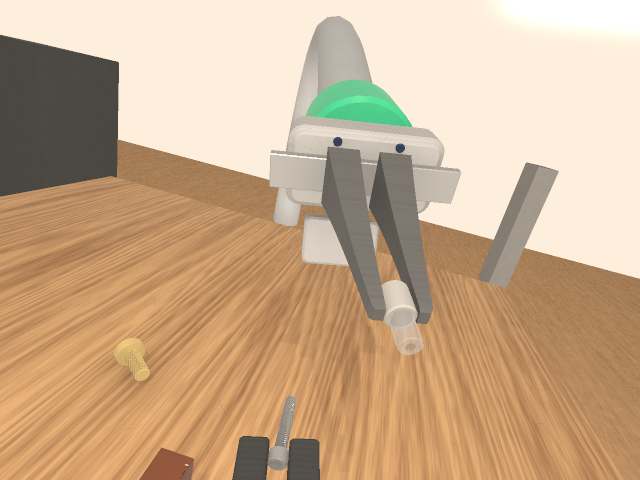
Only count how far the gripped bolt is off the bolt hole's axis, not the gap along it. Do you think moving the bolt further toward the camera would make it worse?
No
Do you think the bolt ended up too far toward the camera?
No
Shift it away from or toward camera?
Toward
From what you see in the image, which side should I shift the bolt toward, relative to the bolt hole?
The right
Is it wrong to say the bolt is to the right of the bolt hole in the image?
Yes
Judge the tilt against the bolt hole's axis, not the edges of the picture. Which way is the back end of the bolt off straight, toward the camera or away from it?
Toward the camera, by 8°.
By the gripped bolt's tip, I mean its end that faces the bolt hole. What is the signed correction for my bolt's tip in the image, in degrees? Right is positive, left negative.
-8°
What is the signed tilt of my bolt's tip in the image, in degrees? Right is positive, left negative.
8°
